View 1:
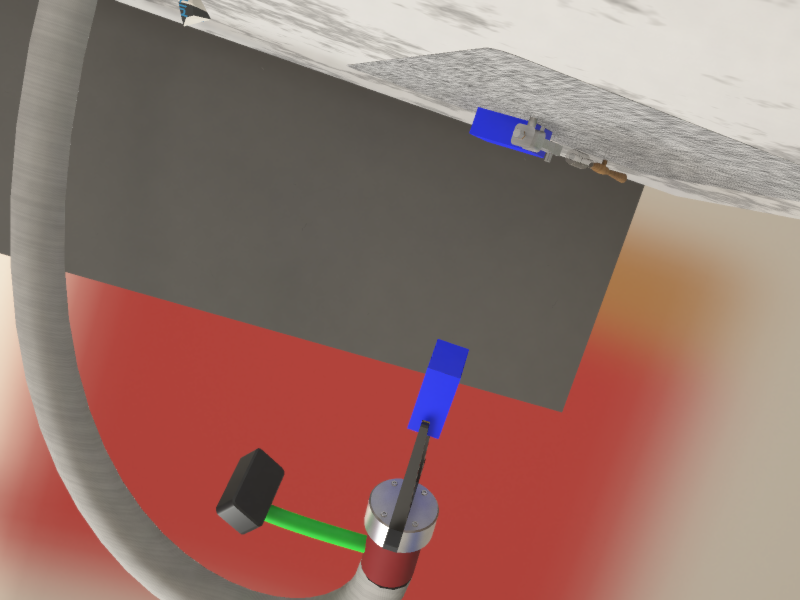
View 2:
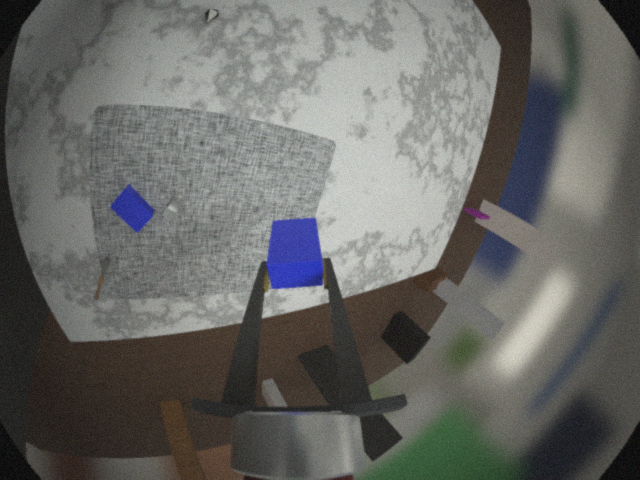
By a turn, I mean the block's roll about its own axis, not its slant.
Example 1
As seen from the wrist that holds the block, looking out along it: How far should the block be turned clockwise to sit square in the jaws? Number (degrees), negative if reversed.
0
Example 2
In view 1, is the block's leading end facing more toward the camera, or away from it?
toward
